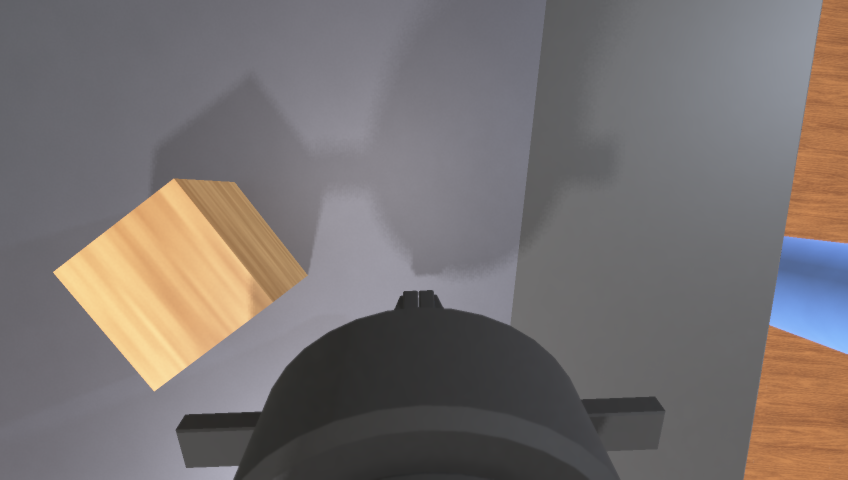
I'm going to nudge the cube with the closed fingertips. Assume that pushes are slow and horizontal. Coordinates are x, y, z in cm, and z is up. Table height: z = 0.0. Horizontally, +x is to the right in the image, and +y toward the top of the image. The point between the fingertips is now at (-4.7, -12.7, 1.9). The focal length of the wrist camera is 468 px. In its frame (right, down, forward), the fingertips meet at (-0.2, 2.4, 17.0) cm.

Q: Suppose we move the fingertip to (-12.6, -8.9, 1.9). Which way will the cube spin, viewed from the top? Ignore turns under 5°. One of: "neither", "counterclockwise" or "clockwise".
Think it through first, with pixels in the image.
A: The push goes from (418, 306) to (194, 202).
In the image, it goes mostly left.
The center of mass is at (199, 274). Projected to the push's height, it's at (205, 271).
The push's line passes above the center of mass.
Pushing left, above the center of mass, turns it counterclockwise.
Answer: counterclockwise
